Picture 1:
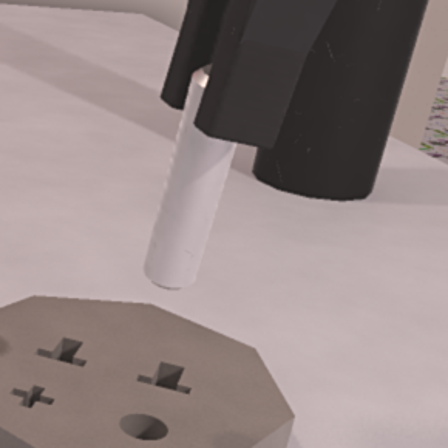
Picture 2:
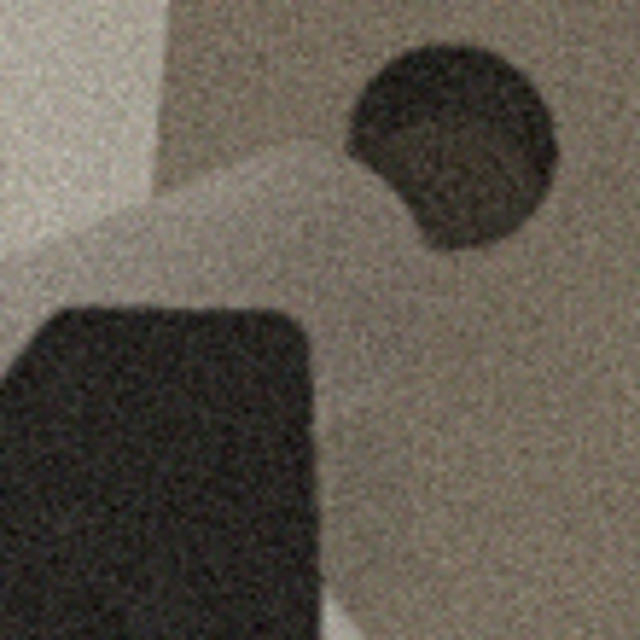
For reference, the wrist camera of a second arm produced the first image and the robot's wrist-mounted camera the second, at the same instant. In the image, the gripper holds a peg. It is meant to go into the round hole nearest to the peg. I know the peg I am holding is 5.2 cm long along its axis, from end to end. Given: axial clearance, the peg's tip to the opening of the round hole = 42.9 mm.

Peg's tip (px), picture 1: (167, 278)
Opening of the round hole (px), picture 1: (143, 426)
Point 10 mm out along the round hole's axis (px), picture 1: (149, 394)
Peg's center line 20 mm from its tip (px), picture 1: (187, 207)
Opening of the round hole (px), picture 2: (451, 148)
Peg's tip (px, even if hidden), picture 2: (320, 272)
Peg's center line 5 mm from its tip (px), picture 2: (279, 292)
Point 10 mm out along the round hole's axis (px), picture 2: (425, 176)
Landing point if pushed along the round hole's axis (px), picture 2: (453, 128)
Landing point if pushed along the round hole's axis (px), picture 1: (139, 426)
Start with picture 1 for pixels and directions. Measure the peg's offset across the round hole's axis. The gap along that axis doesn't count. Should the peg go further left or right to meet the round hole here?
right
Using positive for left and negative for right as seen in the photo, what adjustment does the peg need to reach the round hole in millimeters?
-1.1 mm
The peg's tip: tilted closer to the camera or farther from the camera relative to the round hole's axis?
Farther
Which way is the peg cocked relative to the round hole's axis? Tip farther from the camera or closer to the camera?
Farther
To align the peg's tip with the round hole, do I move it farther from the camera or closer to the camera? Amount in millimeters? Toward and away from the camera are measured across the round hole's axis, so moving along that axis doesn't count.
0.3 mm farther
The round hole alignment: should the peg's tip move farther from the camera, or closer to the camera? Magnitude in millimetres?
0.3 mm farther
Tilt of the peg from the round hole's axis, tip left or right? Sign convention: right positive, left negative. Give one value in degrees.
-4
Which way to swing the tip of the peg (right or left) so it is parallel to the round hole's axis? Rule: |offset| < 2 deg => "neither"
Right
